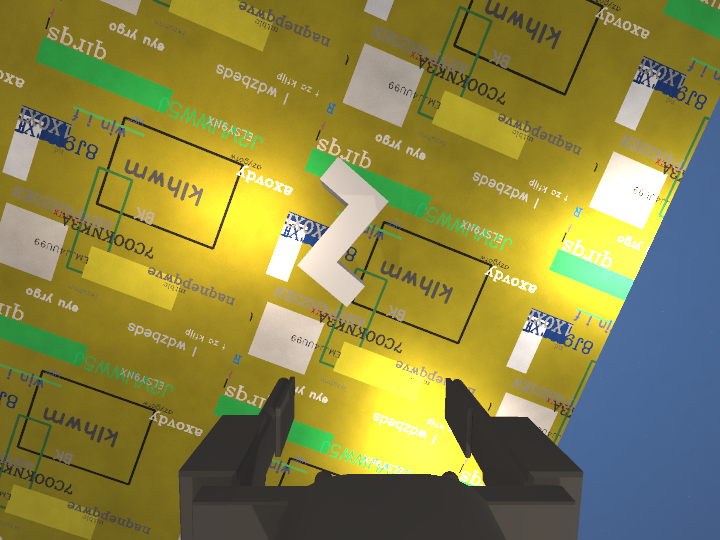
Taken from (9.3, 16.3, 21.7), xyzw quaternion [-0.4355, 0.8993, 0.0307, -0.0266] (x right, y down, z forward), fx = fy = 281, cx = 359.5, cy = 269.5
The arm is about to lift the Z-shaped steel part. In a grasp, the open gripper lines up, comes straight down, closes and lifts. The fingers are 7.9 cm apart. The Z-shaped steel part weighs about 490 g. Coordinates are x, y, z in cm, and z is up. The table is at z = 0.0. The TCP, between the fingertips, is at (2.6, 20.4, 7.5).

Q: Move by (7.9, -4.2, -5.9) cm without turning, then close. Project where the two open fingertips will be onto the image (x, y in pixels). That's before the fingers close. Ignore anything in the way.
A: (287, 232) and (398, 235)

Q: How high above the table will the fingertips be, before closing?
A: 1.6 cm

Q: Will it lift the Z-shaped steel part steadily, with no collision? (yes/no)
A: yes
